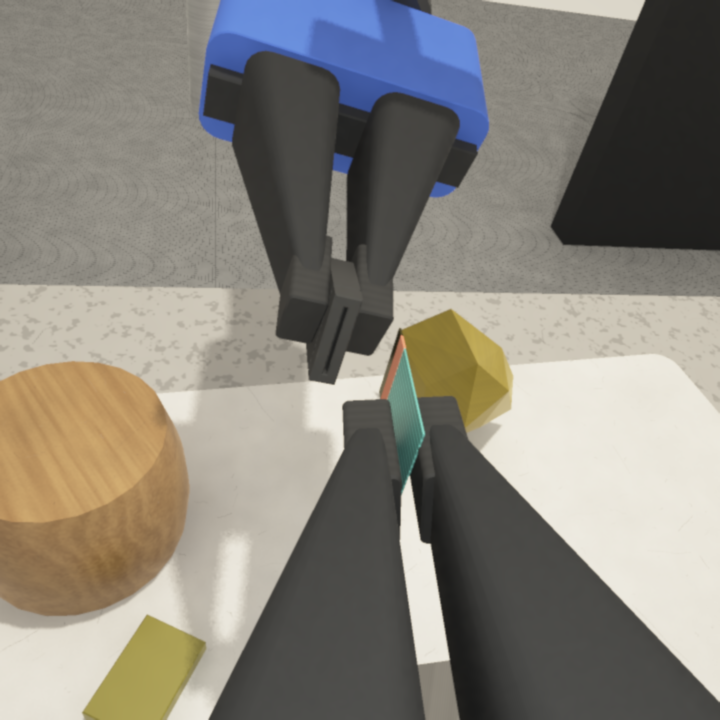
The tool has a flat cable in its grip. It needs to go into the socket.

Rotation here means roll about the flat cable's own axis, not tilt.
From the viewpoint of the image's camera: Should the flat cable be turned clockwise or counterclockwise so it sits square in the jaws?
counterclockwise
